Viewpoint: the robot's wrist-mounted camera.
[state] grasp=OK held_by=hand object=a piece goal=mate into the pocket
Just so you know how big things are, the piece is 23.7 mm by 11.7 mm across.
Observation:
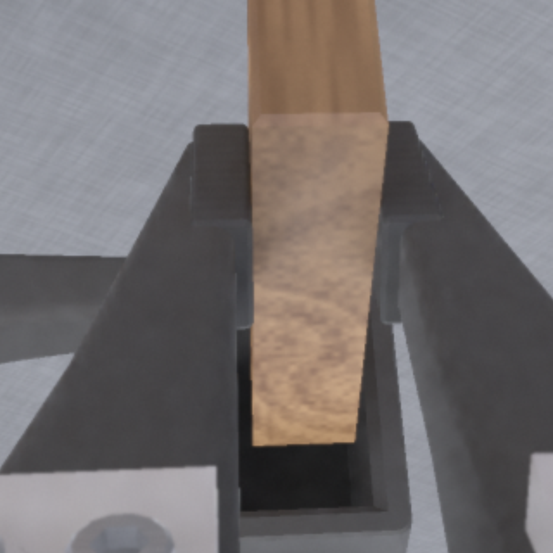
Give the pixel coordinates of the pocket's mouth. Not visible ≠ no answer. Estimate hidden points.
(290, 389)
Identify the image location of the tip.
(299, 360)
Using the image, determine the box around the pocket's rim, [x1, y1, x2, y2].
[214, 286, 374, 506]
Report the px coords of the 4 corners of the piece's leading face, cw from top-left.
(255, 286), (336, 284), (347, 439), (259, 442)
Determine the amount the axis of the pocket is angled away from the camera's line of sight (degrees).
31 degrees
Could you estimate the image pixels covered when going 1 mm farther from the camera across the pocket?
7.1
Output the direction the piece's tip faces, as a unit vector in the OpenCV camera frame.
[-0.06, 0.64, 0.77]
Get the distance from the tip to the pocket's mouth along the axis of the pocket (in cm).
0.23 cm
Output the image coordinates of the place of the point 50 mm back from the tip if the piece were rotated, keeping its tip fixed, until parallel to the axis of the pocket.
(310, 79)
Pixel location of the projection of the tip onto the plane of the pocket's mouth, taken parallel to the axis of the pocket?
(299, 370)
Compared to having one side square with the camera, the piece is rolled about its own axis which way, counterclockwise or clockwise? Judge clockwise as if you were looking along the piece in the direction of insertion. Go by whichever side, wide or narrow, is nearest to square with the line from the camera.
Counterclockwise
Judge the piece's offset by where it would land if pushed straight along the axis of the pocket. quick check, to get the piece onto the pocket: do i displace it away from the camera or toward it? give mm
toward the camera, 2.8 mm
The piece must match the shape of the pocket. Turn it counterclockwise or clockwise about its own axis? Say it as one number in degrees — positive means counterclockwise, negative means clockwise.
0
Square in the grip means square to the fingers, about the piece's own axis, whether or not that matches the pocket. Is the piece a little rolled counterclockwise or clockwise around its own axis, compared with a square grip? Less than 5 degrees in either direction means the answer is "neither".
neither
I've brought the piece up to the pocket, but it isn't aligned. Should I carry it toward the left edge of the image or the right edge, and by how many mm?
The left edge, 1.0 mm
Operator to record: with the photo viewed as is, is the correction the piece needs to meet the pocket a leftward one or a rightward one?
Leftward
